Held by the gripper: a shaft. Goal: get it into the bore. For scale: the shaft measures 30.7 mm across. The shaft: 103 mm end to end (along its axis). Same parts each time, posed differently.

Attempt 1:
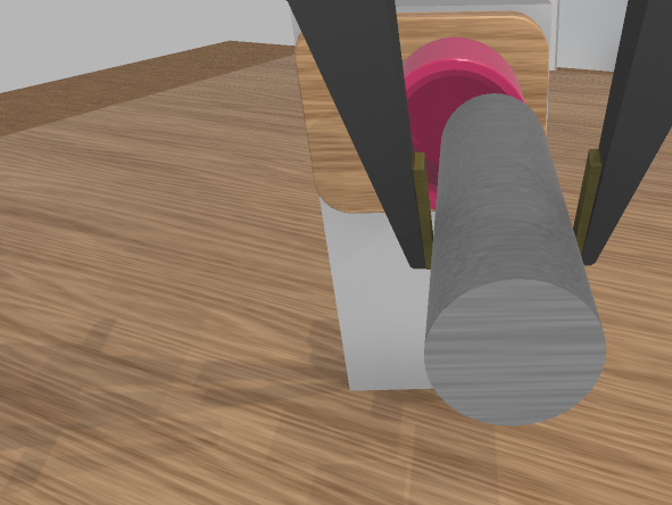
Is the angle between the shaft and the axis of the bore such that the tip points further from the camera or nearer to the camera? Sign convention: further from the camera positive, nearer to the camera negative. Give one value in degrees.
-2

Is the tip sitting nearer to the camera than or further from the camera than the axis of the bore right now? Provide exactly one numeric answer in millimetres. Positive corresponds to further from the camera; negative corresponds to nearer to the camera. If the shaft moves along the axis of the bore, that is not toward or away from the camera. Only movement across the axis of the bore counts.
+2.1
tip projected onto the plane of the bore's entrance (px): [493, 146]

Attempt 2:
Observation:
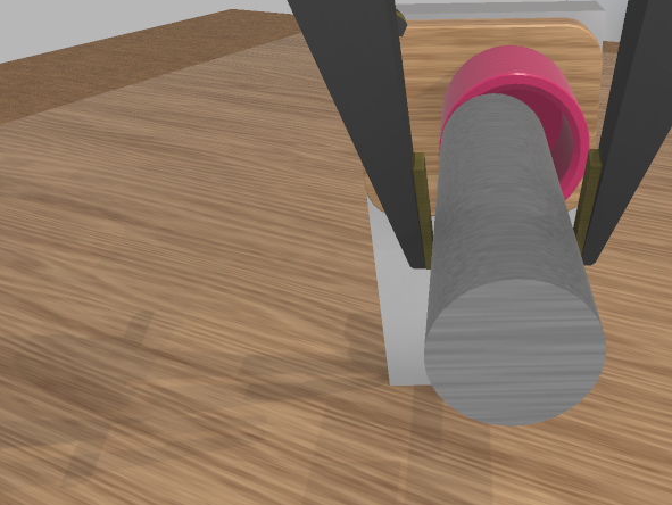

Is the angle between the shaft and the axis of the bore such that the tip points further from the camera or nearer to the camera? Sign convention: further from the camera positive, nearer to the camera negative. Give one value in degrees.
0

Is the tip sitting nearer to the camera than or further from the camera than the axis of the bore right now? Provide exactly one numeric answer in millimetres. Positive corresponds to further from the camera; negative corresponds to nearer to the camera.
-3.3
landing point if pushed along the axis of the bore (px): [493, 145]

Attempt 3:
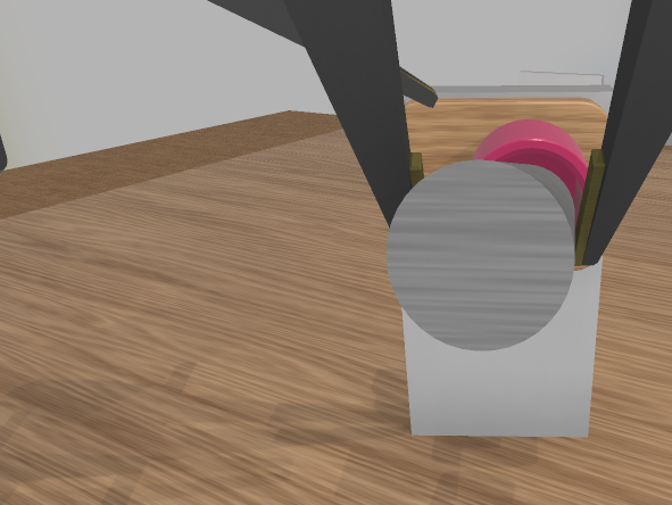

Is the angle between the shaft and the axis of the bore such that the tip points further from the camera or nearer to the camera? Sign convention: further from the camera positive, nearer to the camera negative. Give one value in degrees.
+14

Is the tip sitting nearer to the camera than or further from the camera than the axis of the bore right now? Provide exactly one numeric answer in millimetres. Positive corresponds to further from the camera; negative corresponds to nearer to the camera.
-2.5
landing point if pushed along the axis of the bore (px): [523, 202]

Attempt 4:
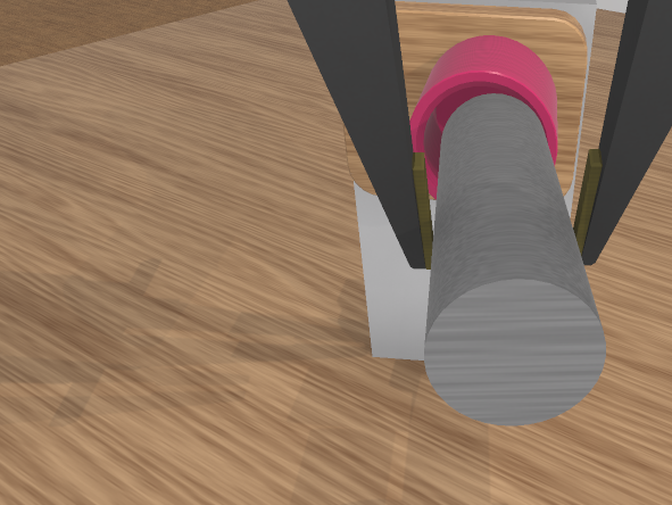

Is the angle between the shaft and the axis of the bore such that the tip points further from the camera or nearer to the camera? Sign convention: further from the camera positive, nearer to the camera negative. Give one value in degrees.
+5

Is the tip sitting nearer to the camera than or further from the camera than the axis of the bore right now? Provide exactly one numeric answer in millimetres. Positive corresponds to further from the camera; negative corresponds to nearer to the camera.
-2.2
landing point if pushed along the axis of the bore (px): [493, 145]
